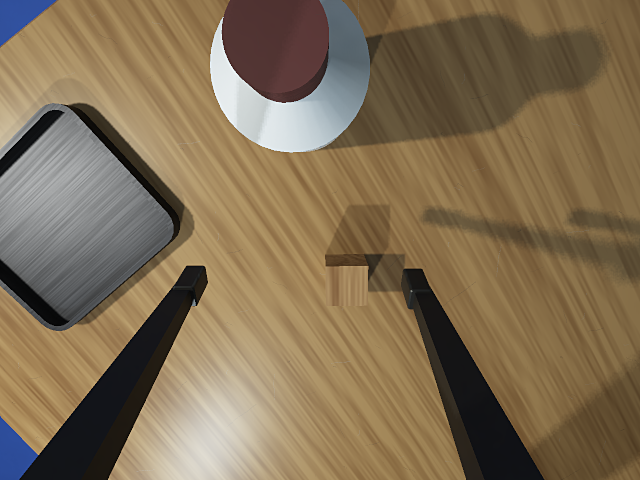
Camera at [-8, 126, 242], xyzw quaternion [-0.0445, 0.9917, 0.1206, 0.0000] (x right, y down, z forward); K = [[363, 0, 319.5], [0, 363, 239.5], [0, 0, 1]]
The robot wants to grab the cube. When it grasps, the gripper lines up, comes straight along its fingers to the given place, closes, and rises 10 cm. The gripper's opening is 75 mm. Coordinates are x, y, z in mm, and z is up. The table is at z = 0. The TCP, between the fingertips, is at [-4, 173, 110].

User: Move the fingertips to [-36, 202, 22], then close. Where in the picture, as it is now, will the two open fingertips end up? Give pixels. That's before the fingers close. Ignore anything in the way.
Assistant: [298, 275] and [415, 277]

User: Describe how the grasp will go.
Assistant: It's held firmly, and lifts cleanly.

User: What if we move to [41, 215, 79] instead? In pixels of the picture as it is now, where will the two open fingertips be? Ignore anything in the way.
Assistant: [134, 325] and [285, 327]

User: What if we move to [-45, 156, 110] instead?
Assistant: [316, 239] and [517, 242]

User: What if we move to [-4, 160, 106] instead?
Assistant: [210, 238] and [404, 241]

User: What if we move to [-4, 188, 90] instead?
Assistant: [220, 290] and [387, 292]

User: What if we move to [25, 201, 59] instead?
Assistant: [181, 287] and [320, 289]

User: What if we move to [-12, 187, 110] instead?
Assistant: [226, 309] and [416, 312]

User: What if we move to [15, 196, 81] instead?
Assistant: [184, 295] and [342, 297]
